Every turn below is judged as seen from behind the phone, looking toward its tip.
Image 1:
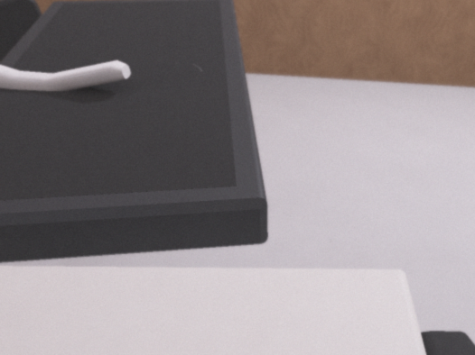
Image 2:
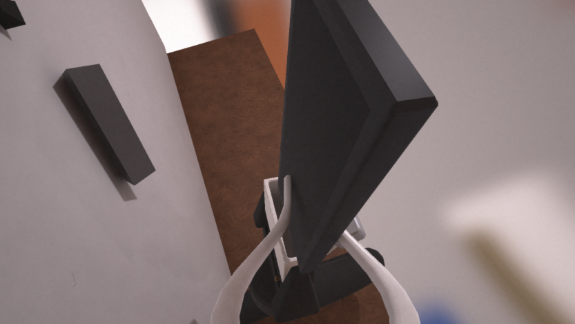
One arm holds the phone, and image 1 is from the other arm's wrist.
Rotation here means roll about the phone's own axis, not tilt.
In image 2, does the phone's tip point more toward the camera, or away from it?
away
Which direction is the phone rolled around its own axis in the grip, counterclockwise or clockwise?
counterclockwise
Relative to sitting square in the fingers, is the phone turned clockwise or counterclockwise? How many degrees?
13° counterclockwise
